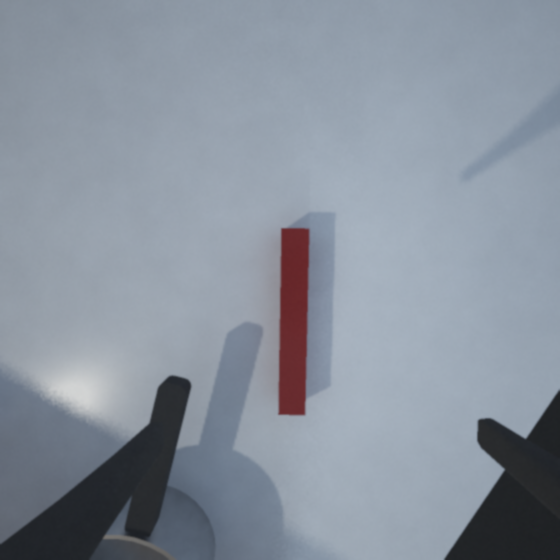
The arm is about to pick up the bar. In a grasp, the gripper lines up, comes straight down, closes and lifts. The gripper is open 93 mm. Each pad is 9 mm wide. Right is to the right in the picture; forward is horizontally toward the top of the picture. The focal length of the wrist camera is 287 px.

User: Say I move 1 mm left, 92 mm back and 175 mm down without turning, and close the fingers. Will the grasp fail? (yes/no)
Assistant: yes
